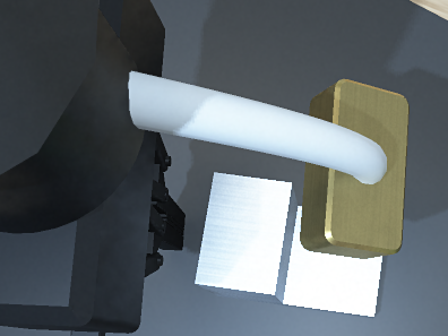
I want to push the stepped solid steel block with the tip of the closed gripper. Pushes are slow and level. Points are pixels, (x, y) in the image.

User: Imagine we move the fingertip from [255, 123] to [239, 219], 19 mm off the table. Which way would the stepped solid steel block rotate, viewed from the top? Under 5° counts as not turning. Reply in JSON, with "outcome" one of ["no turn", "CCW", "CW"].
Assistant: {"outcome": "CCW"}
